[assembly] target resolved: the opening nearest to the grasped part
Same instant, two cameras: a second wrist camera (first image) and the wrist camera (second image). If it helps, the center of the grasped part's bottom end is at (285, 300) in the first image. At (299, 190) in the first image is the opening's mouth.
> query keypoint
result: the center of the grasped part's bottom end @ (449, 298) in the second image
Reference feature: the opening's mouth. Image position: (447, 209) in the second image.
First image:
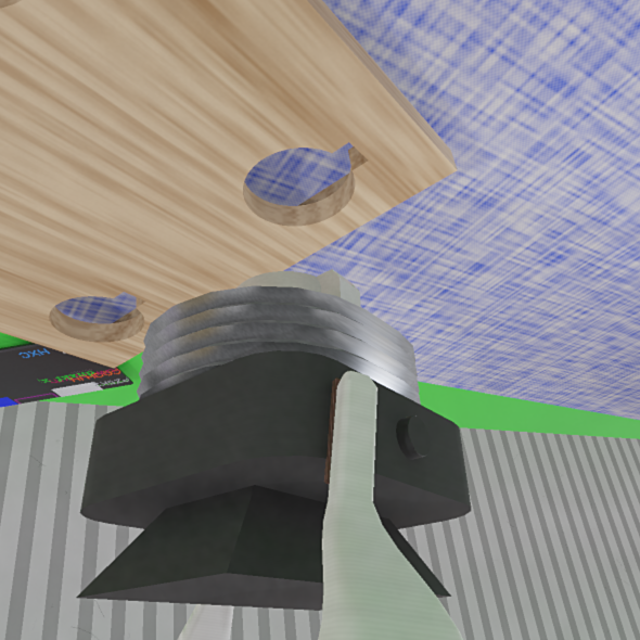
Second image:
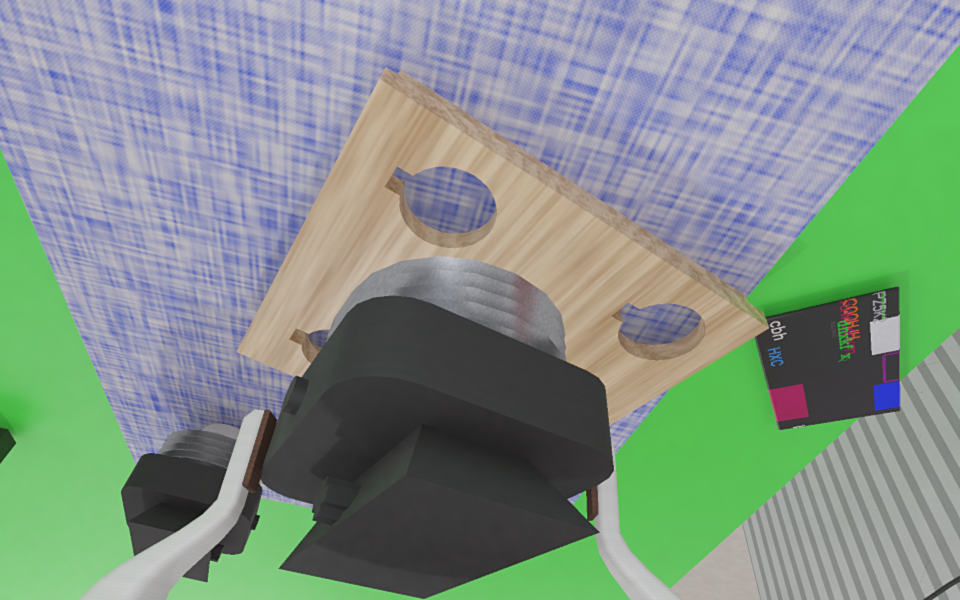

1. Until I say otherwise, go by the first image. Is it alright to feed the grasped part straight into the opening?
No. Swing the grasped part's back end 5° right, pivoting on its tip. Move the grasped part 6 mm right and 2 mm closer to the camera. Then guide it straight in.
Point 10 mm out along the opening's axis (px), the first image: (303, 222)
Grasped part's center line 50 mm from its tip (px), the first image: (285, 539)
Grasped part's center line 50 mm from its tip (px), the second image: (423, 500)
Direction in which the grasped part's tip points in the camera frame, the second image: [0.06, -0.76, 0.65]
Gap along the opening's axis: 30 mm
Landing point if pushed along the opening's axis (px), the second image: (463, 225)
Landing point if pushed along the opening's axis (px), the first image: (275, 198)
